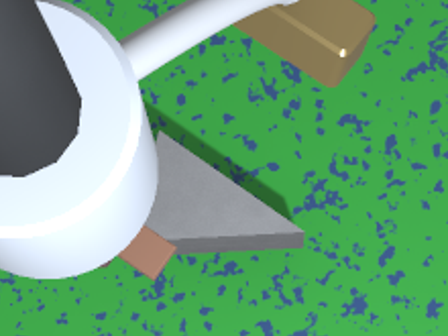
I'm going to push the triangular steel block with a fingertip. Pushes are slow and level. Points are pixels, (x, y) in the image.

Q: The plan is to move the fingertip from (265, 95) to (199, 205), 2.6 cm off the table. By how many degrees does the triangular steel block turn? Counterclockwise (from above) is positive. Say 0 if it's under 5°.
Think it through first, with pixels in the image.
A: In the image, it goes mostly down.
The center of mass is at (198, 210).
The push's line passes through the center of mass.
Pushing down, through the center of mass, slides it with almost no turn.
Answer: 0
